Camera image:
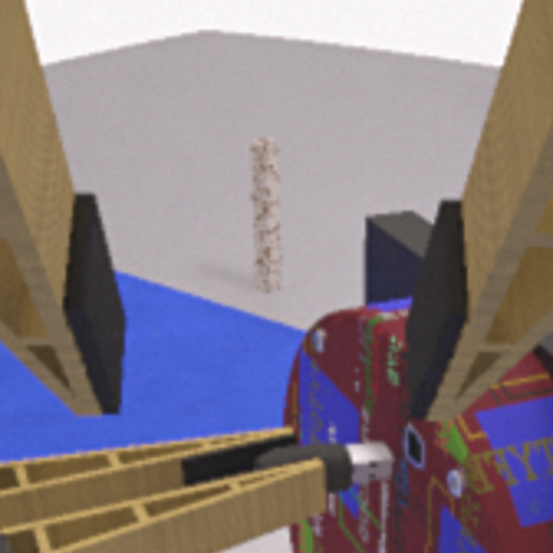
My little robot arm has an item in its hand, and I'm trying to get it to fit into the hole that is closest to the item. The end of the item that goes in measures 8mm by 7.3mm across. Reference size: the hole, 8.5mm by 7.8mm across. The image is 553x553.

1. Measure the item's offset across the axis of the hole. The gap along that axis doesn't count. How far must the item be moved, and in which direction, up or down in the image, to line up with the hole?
2 mm up
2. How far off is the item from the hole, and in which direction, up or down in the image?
2 mm down
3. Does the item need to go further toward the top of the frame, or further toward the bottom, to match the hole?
Further toward the top
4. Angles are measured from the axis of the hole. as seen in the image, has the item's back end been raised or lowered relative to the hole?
it's been raised.
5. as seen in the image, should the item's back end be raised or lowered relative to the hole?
it should be lowered.
